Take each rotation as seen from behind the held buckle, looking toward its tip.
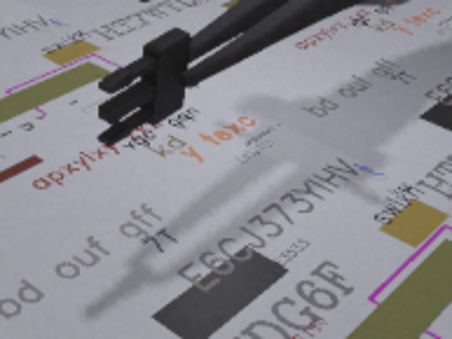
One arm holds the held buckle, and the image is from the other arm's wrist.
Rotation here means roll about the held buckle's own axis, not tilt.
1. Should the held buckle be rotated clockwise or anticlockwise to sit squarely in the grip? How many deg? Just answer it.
Clockwise, 15 degrees
